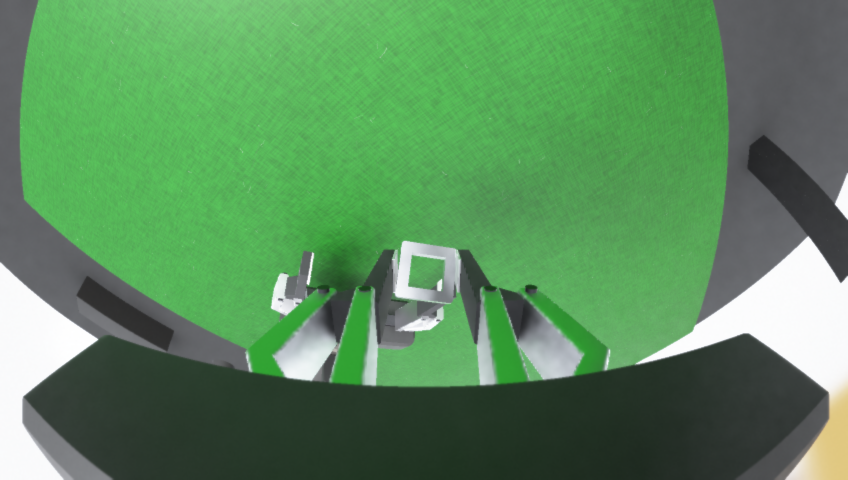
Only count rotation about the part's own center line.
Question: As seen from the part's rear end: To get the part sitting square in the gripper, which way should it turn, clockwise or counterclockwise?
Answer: counterclockwise

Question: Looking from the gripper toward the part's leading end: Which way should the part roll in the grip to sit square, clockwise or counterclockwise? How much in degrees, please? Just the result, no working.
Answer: counterclockwise, 6 deg
